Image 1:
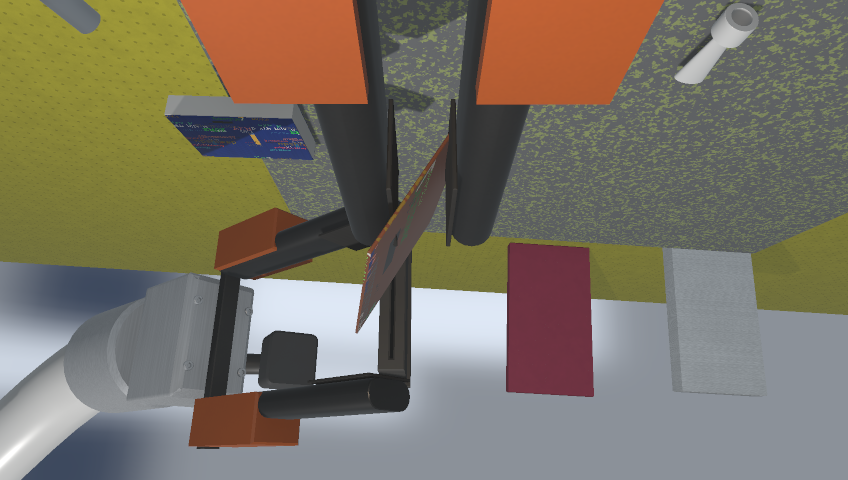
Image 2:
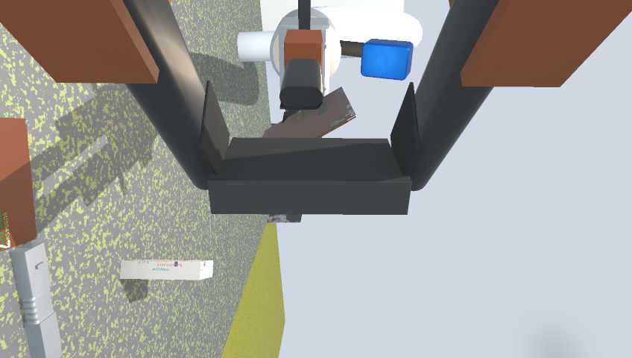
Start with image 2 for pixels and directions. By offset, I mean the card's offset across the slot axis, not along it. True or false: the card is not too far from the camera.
False
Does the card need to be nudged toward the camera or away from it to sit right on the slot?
Toward it
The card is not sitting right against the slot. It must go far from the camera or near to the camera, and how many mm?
Near to the camera, by 0.9 mm.
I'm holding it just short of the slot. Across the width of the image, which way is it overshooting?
To the left.
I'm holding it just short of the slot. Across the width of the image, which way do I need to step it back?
To the right.
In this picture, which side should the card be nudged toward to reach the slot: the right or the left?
It should be nudged toward the right.
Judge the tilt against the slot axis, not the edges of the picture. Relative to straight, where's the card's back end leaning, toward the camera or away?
It's leaning away from the camera.
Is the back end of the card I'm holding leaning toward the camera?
No.
